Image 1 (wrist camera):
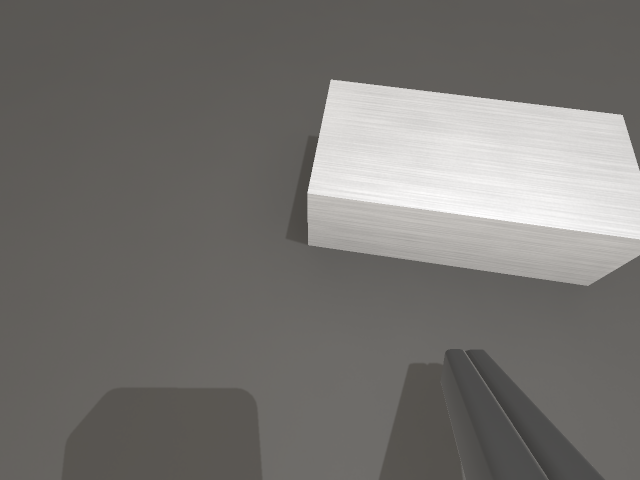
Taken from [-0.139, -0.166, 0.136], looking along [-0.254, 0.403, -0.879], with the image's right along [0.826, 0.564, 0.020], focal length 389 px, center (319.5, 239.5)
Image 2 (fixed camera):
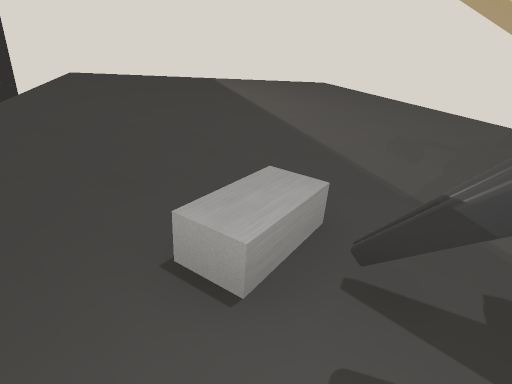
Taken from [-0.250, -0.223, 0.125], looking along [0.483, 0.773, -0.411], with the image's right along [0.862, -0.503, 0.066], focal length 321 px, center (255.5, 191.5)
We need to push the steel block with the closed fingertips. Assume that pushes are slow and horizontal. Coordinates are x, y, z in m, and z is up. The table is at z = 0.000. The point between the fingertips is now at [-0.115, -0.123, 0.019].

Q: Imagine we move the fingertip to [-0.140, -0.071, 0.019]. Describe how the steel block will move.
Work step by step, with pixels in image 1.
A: The push goes from [461, 364] to [458, 203].
In image 1, it goes mostly up.
The center of mass is at [459, 182].
The push's line passes through the center of mass.
Pushing up, through the center of mass, slides it with almost no turn.
Answer: It slides along with almost no turn.

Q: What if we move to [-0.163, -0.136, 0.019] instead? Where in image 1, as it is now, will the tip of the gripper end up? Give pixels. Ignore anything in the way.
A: [302, 310]

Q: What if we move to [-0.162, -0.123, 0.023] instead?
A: [330, 275]

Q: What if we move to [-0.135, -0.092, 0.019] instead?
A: [445, 254]
